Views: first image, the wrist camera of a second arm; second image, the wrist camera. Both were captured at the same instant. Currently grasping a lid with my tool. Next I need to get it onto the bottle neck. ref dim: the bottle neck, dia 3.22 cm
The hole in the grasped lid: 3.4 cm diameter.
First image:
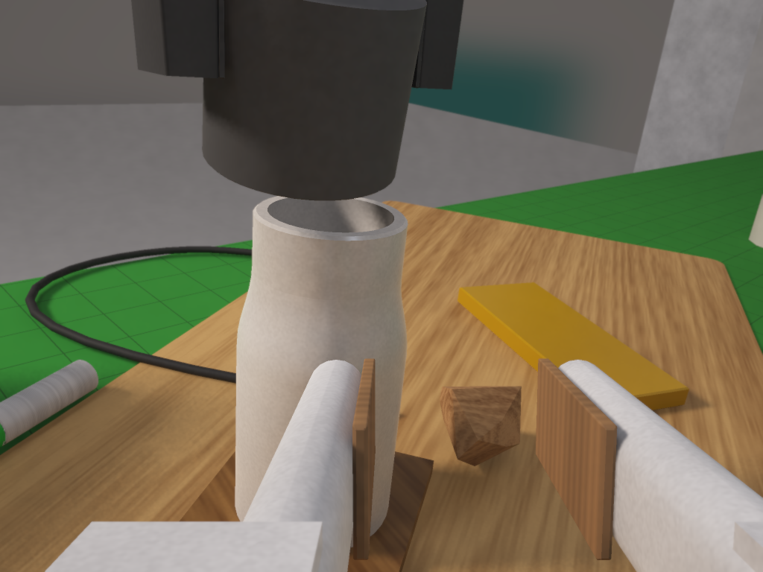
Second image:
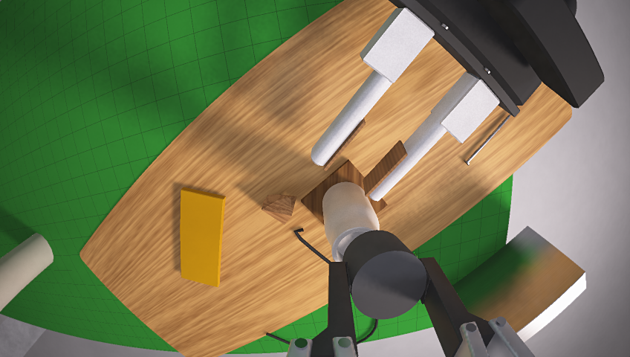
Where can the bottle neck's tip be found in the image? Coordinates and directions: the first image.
(331, 212)

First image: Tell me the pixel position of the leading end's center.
(301, 158)

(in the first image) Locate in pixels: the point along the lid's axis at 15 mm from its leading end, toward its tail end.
(309, 82)

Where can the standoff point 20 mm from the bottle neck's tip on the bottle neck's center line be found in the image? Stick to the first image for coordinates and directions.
(338, 114)

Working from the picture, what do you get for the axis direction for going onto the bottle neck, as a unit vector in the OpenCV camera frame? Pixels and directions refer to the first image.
[-0.10, 0.92, 0.38]

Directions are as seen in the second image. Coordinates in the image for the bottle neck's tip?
(358, 250)

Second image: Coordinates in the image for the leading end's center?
(374, 260)

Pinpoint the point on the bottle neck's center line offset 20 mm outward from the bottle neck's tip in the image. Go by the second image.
(363, 270)

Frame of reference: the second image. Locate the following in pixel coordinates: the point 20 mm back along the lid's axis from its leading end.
(383, 276)

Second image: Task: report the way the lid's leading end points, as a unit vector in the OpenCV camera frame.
[-0.05, -0.13, 0.99]

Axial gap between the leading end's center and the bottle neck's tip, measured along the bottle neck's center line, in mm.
11.6 mm

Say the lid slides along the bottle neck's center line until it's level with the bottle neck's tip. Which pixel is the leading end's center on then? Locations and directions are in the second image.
(370, 250)

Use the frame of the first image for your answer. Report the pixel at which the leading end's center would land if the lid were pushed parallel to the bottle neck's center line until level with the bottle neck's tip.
(298, 215)

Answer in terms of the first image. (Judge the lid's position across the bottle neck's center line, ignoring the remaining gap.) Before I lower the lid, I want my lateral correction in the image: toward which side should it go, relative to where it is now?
The right.

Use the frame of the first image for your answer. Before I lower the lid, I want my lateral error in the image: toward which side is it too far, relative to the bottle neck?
The left.

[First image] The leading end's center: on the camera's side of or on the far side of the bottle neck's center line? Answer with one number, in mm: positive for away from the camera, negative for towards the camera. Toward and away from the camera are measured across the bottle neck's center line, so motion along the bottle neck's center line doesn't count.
-3.8

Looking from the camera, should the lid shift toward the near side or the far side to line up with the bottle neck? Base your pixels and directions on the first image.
Far side

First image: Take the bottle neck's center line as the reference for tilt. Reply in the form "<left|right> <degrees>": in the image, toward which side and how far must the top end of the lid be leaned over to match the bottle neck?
left 3

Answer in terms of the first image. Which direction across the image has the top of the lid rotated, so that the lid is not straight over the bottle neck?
Right

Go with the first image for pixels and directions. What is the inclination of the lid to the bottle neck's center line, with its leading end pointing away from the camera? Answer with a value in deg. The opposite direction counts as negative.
10

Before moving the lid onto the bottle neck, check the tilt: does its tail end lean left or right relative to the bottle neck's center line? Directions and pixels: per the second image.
right

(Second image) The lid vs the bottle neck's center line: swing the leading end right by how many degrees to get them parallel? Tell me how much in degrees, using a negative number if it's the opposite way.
5
